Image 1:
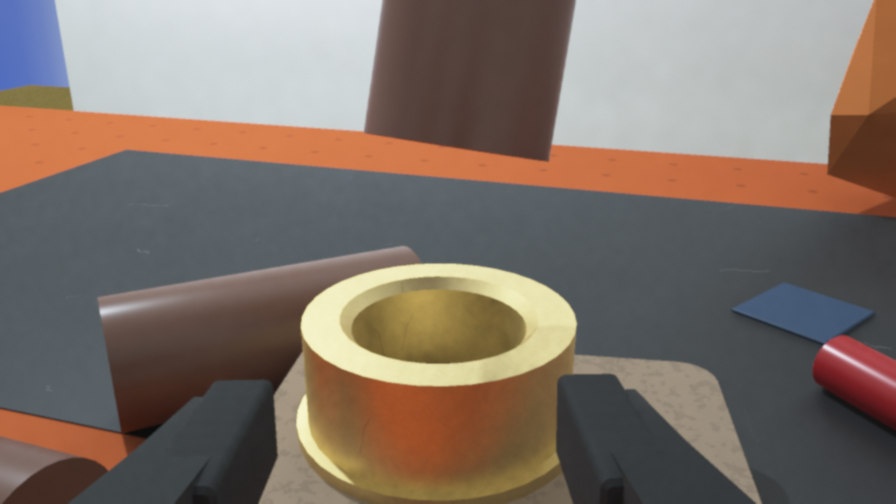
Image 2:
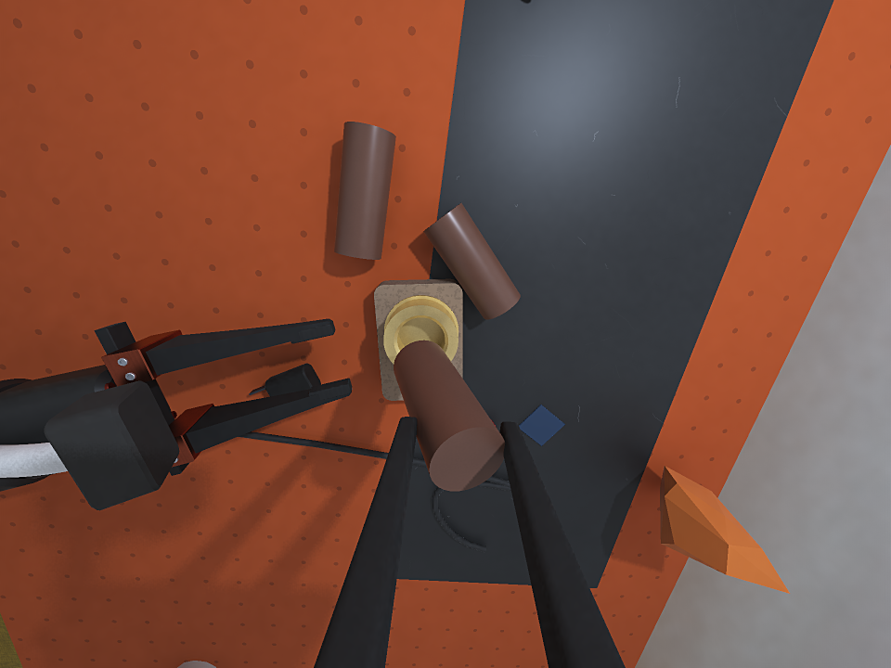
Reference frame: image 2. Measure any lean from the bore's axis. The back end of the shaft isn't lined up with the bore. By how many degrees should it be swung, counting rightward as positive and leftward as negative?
-15.4°

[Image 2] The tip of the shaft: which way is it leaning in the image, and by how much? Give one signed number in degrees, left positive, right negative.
15.4°

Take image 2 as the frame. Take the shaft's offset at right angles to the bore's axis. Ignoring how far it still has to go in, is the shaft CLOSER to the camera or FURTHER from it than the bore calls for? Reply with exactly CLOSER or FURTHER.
FURTHER

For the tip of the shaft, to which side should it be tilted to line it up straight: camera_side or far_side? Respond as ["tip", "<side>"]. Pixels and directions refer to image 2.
["tip", "far_side"]
